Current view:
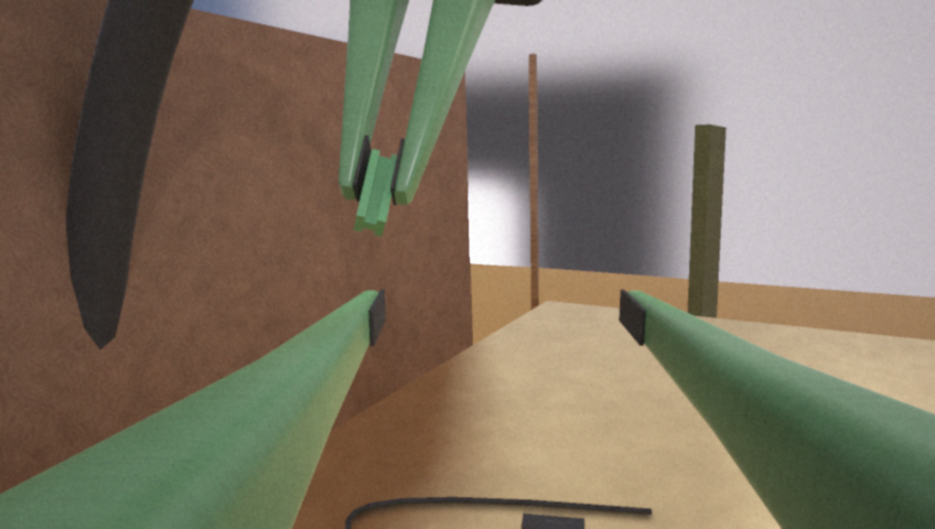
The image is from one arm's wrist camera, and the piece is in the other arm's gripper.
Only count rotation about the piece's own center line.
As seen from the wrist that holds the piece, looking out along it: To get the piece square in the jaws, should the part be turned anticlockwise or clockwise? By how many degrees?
clockwise, 15°

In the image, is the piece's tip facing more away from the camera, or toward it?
toward
